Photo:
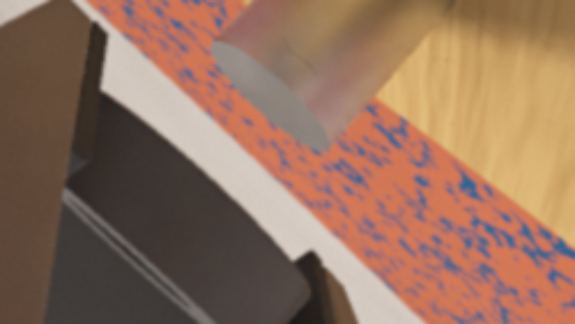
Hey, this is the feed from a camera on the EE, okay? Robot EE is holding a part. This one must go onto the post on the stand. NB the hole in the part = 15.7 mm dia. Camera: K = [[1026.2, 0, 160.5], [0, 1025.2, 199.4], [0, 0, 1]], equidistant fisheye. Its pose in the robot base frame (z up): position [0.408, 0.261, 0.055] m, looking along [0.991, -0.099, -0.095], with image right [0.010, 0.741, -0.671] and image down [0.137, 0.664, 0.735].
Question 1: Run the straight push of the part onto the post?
Yes. It's lined up and straight, so slide it straight on.
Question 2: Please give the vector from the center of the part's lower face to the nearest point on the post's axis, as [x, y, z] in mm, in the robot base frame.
[0.0, -0.1, 0.0]
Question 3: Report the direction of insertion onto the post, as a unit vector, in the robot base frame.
[0.00, 0.00, -1.00]
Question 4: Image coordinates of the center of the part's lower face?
(187, 187)
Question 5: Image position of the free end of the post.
(269, 97)
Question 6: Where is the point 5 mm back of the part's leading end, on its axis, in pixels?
(152, 226)
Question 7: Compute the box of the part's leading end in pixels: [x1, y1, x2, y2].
[67, 74, 312, 295]
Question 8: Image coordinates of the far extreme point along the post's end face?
(257, 110)
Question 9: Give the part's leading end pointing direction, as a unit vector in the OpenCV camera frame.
[0.67, -0.74, 0.10]
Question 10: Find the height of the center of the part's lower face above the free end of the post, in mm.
11.7 mm
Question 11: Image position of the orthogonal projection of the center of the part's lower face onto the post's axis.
(187, 186)
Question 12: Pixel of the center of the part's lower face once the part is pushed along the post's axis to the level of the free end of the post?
(269, 97)
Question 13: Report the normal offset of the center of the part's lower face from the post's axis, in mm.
0.1 mm
